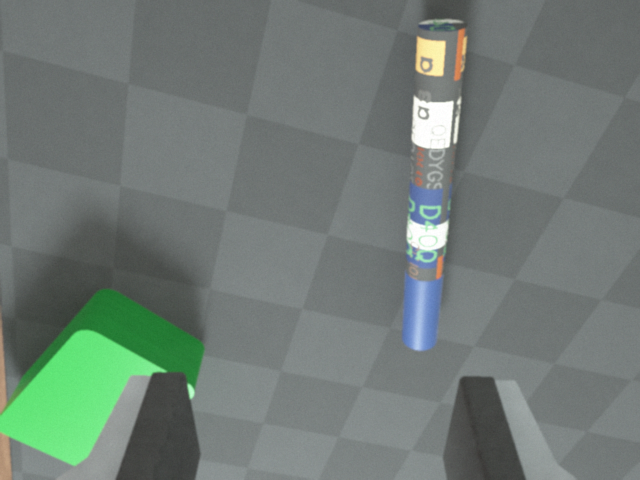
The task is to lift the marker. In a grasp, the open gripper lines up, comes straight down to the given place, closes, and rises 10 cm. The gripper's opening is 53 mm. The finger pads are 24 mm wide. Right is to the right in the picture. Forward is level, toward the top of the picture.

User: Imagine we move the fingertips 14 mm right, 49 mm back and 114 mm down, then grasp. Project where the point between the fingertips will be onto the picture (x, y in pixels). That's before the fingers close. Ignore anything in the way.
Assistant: (357, 269)

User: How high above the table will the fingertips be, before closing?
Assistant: 9 mm

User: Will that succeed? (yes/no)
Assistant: no
